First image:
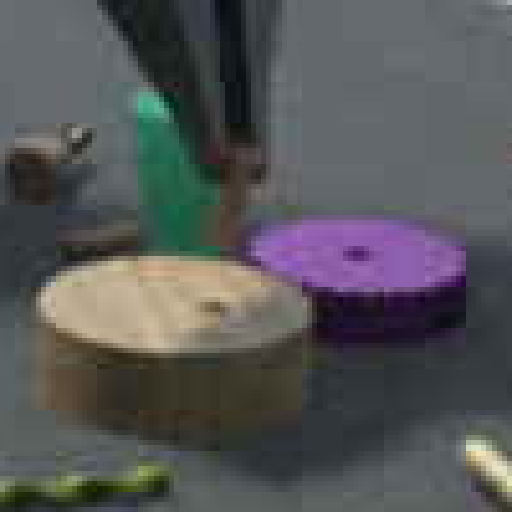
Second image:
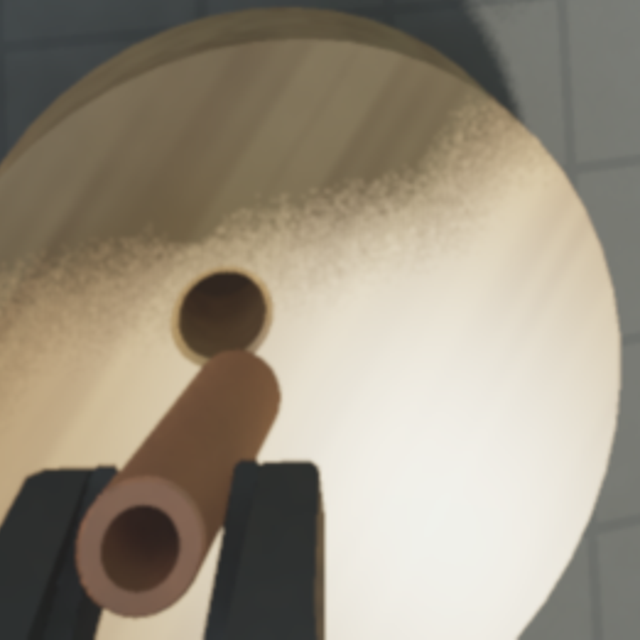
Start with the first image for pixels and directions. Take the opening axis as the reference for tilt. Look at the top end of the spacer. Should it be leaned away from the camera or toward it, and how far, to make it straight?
Toward the camera, 4 degrees
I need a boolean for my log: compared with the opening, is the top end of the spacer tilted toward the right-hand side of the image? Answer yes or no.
yes
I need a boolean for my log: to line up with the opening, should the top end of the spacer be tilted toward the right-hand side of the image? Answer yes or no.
no
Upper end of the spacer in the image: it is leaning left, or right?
right
